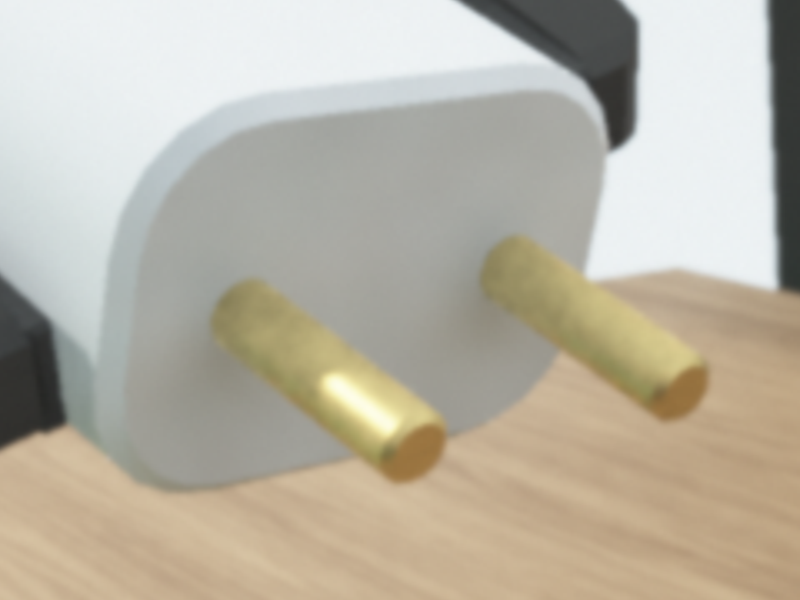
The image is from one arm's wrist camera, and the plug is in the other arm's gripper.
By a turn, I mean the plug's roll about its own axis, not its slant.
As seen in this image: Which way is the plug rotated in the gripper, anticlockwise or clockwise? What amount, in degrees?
clockwise, 16 deg
